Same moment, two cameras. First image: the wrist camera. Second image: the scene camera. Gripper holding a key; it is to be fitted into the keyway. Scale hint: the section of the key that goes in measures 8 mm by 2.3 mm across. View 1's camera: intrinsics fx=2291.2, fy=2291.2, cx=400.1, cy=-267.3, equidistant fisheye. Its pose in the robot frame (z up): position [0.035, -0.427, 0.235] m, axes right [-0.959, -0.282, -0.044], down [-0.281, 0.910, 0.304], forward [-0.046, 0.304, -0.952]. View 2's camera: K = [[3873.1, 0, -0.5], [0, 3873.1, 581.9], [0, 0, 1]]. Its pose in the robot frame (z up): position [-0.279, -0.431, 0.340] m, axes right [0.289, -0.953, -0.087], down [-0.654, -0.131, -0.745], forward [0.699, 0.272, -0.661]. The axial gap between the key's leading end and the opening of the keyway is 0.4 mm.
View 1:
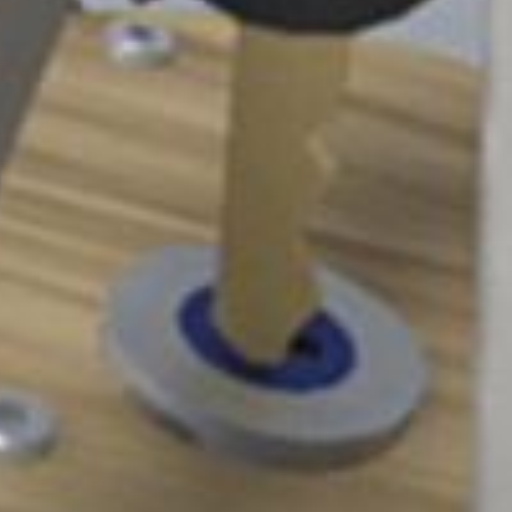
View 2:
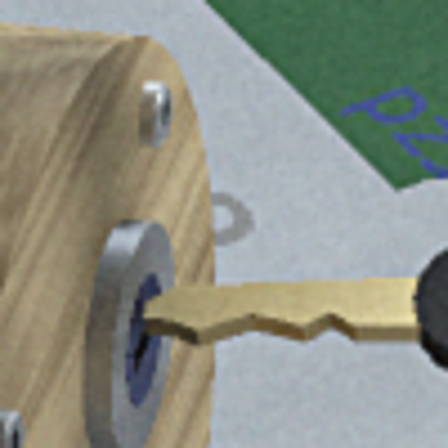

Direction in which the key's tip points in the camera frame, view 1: [-0.10, 0.93, 0.35]

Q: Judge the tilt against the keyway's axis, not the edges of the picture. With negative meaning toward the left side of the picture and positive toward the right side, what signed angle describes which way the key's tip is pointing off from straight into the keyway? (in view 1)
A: +10°
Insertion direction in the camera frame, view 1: [-0.28, 0.91, 0.30]
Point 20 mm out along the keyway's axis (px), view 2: (331, 362)
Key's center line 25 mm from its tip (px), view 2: (387, 310)
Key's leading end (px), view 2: (146, 318)
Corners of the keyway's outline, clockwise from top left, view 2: (154, 305), (155, 326), (134, 376), (132, 355)
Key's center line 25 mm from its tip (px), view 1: (292, 60)
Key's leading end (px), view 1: (265, 353)

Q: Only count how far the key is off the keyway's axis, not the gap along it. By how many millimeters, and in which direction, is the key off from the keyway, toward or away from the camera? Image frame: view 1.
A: 3.0 mm toward the camera

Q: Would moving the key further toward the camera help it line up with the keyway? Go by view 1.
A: No
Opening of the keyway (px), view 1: (267, 335)
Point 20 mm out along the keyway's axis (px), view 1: (339, 112)
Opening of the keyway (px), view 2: (144, 340)
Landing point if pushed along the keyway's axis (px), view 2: (142, 318)

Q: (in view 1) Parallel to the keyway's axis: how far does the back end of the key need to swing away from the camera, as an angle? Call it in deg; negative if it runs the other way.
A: 3

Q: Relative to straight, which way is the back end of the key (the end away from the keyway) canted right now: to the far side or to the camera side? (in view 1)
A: Camera side
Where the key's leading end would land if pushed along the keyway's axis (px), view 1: (264, 357)
